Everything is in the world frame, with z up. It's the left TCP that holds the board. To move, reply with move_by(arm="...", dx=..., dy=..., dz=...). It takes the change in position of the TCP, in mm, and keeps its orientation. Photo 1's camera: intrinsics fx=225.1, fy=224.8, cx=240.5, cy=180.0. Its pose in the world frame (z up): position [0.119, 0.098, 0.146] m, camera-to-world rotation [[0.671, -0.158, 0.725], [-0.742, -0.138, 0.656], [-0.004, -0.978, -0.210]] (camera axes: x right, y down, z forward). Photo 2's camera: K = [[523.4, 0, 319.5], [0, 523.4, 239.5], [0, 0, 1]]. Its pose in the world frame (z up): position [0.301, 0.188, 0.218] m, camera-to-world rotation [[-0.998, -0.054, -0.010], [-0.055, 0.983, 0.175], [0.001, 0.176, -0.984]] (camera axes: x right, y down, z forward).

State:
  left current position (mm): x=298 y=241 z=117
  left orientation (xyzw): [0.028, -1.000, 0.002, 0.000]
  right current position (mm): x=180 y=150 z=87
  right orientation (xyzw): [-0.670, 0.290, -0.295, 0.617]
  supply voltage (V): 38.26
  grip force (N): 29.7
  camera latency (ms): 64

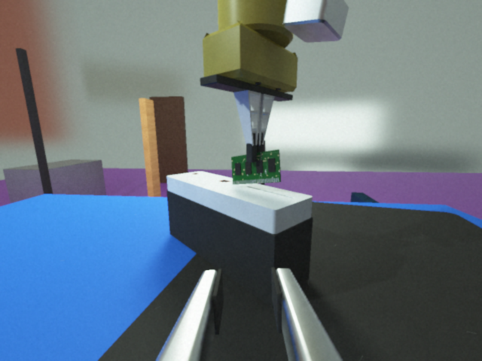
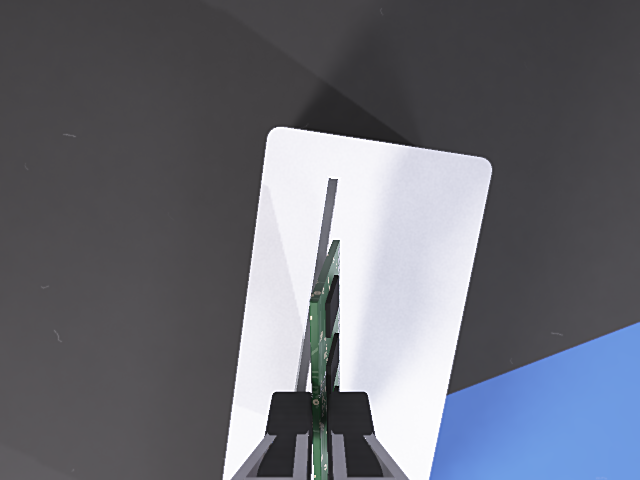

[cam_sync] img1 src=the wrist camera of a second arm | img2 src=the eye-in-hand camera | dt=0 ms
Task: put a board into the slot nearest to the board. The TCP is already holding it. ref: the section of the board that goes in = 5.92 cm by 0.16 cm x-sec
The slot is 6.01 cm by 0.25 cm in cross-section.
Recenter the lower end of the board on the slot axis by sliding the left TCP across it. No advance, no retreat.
move_by(arm="left", dx=6, dy=-12, dz=0)
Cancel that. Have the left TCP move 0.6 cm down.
move_by(arm="left", dx=0, dy=0, dz=-6)
